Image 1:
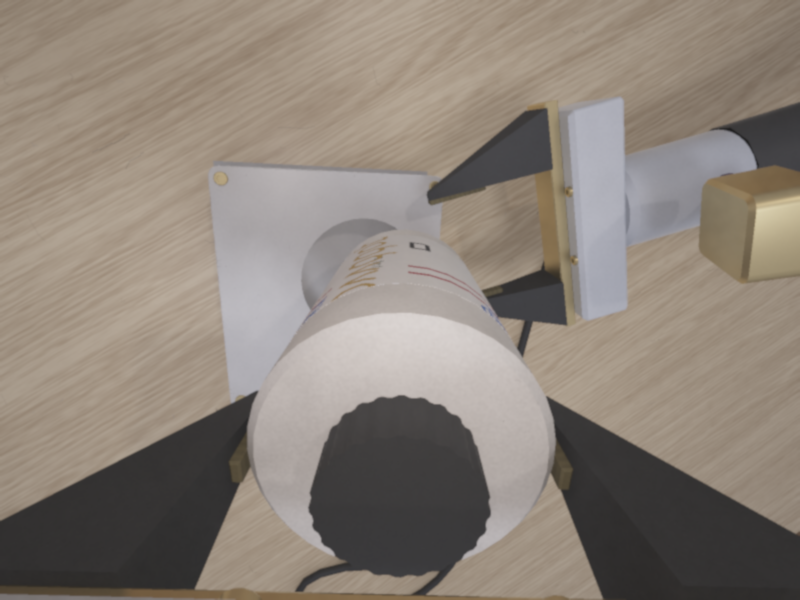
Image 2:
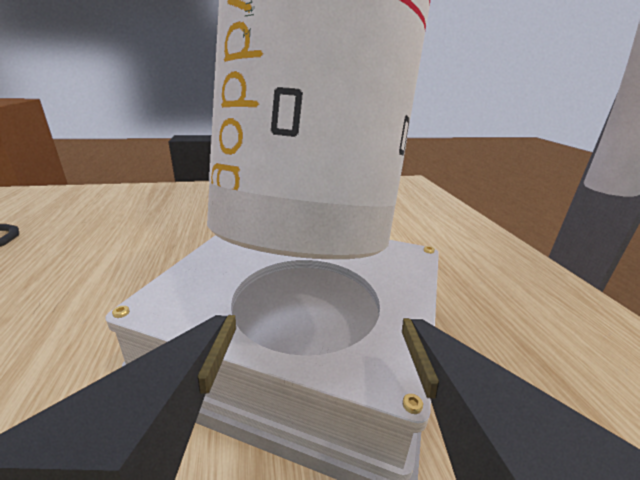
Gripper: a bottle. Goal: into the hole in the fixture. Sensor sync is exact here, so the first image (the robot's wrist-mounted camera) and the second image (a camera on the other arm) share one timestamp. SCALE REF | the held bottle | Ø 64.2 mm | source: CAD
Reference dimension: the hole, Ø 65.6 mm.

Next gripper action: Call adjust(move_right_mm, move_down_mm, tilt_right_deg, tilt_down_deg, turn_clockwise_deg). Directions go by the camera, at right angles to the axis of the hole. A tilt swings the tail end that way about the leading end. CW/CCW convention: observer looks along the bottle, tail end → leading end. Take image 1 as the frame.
adjust(-11.6, 0.3, 17, 0, 0)
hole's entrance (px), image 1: (363, 279)
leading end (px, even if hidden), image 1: (403, 298)
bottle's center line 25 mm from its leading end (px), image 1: (402, 318)
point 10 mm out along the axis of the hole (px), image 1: (366, 284)
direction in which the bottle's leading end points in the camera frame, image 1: [0.01, -0.32, 0.95]
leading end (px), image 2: (299, 235)
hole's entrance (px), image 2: (306, 298)
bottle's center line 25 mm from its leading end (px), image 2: (307, 165)
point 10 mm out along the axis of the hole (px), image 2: (306, 280)
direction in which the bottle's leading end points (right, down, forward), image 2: [-0.12, 0.97, 0.21]
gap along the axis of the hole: 37.6 mm
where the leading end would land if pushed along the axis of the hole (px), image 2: (298, 315)
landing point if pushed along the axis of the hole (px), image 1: (384, 277)
